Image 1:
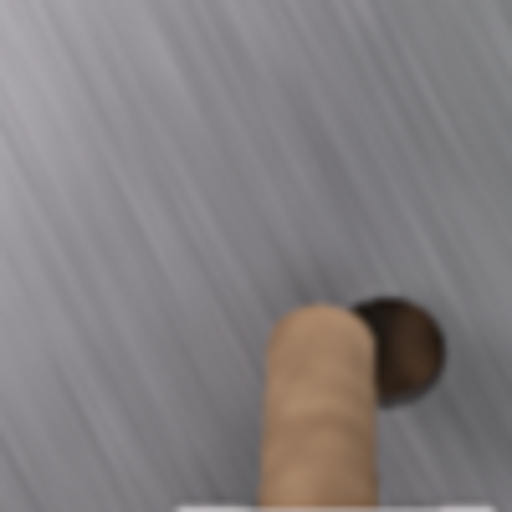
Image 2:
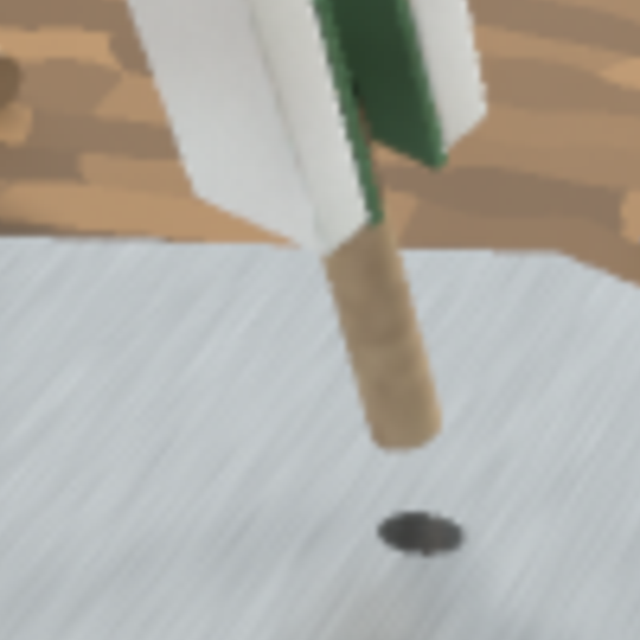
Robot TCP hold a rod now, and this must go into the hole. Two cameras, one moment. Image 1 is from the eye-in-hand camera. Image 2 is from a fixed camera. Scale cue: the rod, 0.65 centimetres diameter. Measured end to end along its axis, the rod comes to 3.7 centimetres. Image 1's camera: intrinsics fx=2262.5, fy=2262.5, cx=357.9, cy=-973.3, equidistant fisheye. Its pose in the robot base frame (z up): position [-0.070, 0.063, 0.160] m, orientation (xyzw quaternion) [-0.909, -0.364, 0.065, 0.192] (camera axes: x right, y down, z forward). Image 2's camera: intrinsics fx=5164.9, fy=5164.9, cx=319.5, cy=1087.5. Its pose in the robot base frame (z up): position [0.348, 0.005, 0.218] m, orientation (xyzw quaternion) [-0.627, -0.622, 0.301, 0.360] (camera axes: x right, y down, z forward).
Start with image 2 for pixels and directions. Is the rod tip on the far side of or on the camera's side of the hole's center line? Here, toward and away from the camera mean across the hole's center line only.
far side
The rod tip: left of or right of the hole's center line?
left
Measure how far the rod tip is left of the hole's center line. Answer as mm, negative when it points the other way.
2.1
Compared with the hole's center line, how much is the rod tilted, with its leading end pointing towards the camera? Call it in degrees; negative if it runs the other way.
-17
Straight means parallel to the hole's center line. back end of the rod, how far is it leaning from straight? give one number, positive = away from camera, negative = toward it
-17°
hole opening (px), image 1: (386,352)
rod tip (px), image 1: (320,348)
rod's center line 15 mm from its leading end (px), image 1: (319,484)
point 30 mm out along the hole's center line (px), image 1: (406,448)
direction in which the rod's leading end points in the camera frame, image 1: [-0.01, 0.02, 1.00]
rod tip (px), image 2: (406,425)
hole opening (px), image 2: (420,533)
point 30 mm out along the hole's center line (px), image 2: (450,215)
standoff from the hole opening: 8.2 mm
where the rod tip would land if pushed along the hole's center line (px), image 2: (398,509)
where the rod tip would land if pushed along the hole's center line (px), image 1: (319,327)
